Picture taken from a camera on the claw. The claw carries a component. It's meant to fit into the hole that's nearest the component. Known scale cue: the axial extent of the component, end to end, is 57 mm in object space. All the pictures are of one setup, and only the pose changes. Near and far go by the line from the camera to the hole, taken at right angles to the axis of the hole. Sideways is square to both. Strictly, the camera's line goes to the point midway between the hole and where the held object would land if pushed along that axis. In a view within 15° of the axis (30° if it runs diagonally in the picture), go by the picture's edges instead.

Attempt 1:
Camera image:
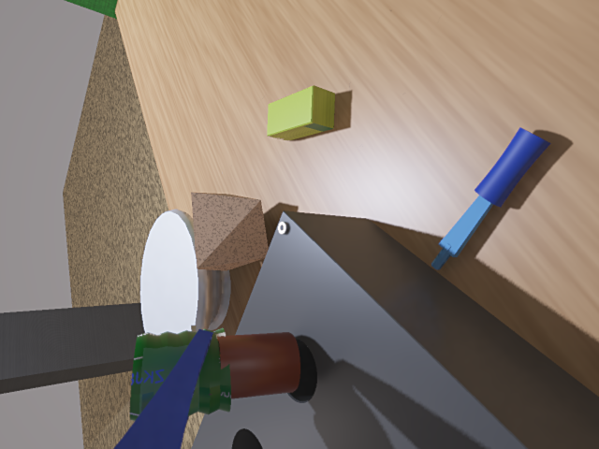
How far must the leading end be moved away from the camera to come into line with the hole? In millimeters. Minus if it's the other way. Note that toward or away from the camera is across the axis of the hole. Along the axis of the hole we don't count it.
4.1

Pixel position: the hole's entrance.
[296, 370]

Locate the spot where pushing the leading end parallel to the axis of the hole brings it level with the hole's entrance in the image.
[300, 359]

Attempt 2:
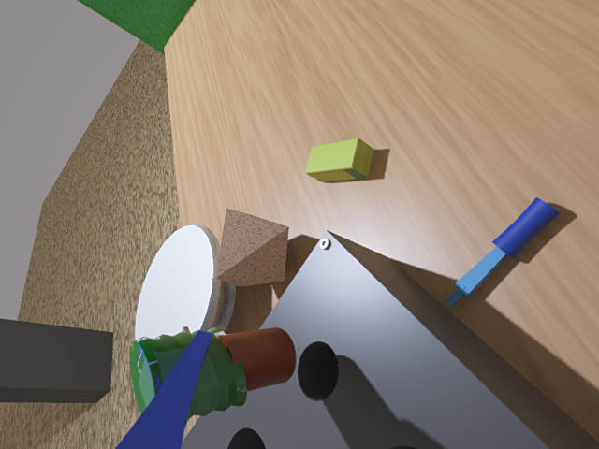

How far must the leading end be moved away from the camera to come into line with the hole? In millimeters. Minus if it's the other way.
-4.0

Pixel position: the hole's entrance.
[317, 370]

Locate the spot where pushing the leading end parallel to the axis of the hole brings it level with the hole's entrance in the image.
[311, 358]

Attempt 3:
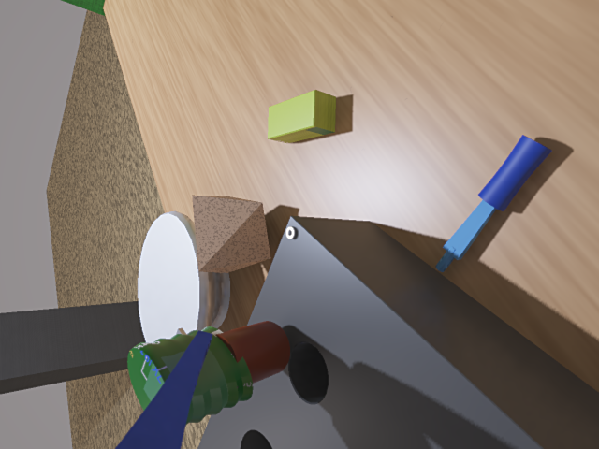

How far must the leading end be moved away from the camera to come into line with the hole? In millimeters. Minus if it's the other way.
-12.6

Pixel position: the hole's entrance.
[307, 372]

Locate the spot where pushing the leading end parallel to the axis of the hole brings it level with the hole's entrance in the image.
[282, 344]

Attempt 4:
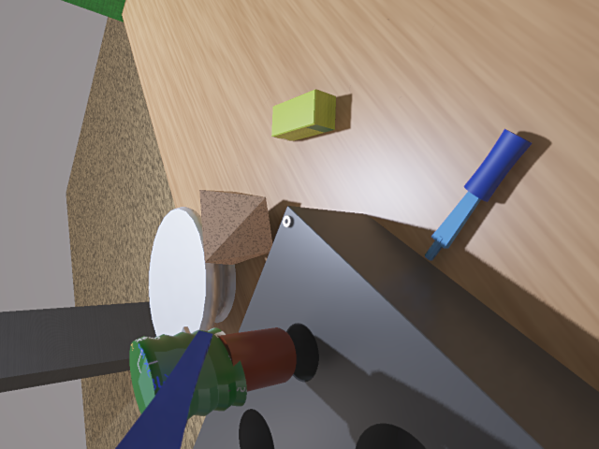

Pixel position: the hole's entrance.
[300, 352]

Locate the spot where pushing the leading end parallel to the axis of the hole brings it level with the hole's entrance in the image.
[299, 350]

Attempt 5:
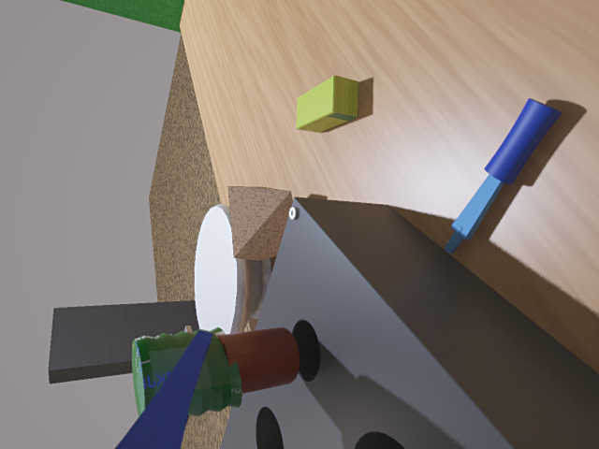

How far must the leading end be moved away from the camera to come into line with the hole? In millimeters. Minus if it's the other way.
-2.2

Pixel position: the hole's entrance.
[304, 349]

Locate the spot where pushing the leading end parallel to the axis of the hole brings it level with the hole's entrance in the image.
[302, 352]

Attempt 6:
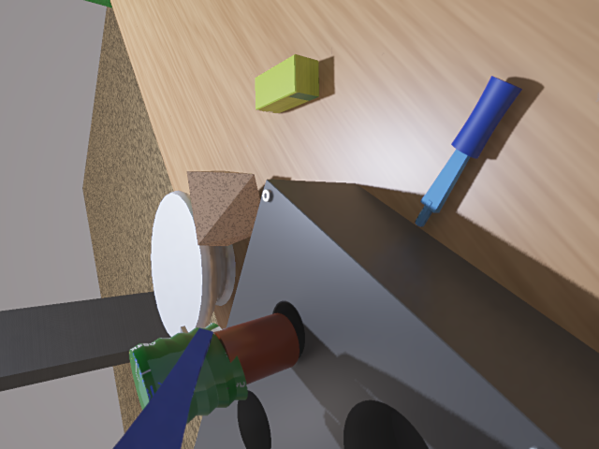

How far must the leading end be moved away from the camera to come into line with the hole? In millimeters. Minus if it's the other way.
0.4

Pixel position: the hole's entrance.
[287, 330]

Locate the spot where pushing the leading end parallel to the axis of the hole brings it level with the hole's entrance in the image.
[289, 338]

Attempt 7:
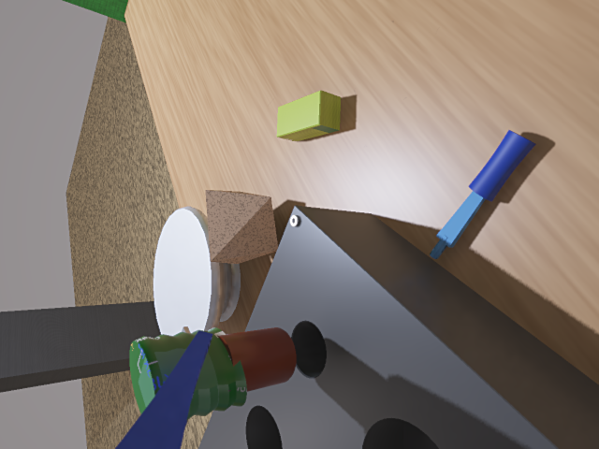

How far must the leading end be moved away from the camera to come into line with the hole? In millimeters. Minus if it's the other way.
0.0

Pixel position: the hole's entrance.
[307, 349]

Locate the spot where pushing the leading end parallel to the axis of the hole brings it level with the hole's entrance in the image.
[307, 349]

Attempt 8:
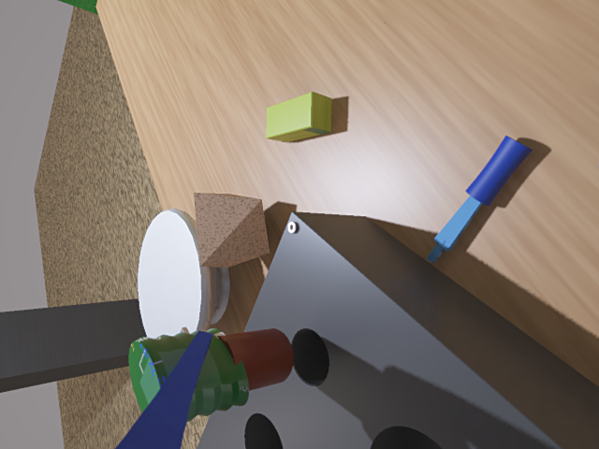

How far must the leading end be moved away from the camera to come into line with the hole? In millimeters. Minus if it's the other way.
-3.6

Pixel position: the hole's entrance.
[309, 356]

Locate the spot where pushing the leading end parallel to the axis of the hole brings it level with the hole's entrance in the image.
[301, 348]
